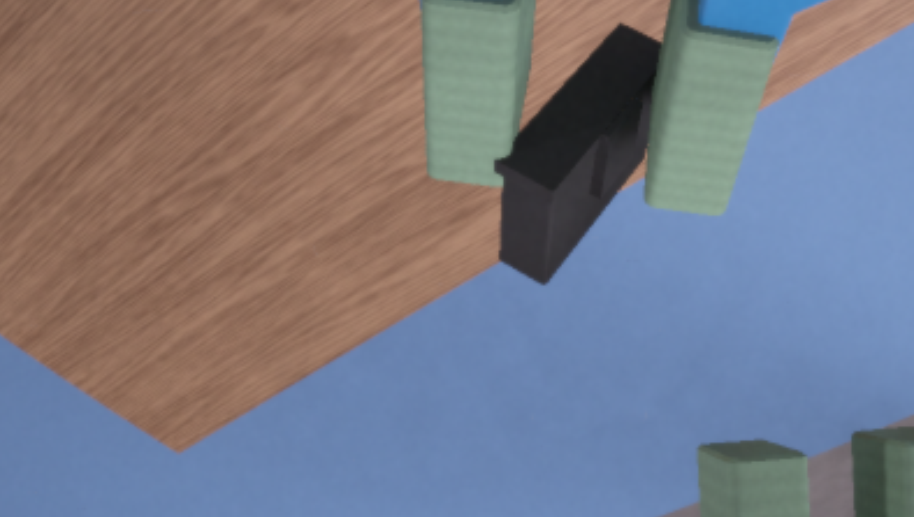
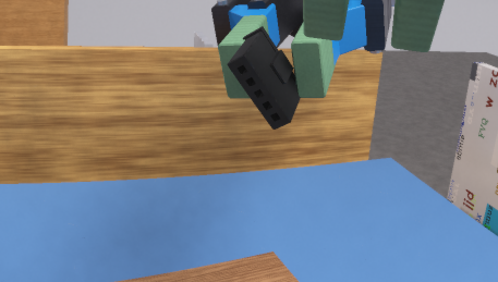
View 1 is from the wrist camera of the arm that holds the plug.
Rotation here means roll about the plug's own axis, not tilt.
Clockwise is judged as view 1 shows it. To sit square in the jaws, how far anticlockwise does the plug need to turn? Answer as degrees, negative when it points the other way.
26

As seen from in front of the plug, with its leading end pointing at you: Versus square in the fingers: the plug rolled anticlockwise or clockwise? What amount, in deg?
26 degrees anticlockwise

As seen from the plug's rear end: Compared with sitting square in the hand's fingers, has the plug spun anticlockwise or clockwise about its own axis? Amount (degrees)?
26 degrees clockwise
